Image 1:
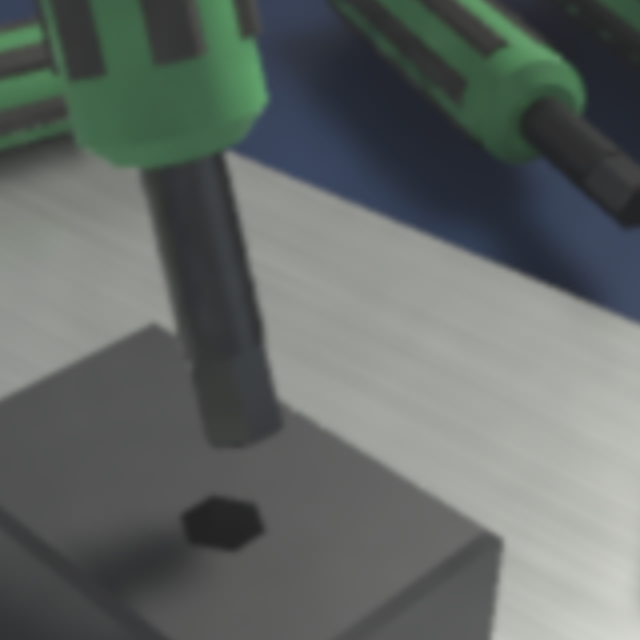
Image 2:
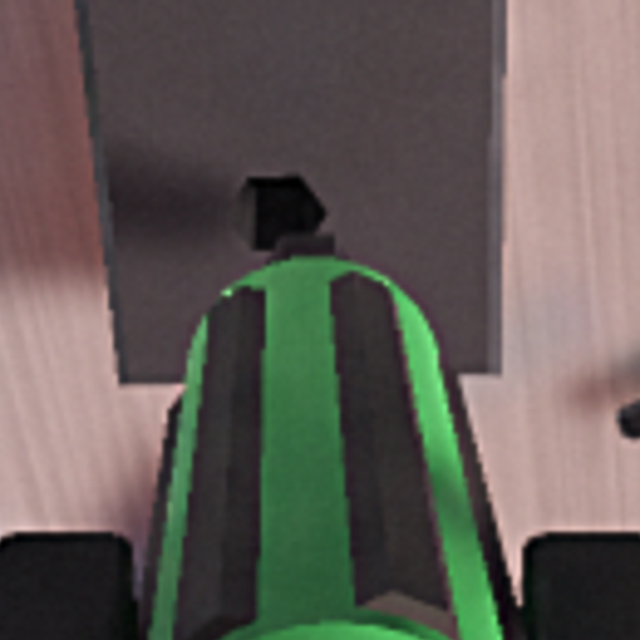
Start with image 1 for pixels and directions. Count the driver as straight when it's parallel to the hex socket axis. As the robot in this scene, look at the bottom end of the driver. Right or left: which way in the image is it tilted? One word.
right
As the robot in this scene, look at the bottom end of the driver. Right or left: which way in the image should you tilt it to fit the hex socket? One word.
left
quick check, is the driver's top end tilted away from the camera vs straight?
yes
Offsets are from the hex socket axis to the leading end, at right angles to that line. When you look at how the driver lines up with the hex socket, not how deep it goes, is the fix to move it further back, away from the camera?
No
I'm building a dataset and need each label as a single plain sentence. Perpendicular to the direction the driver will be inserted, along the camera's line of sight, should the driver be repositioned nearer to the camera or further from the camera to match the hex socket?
It should be repositioned nearer to the camera.
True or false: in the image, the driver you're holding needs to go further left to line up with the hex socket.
True
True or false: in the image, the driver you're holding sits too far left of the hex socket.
False
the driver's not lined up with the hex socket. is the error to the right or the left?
to the right
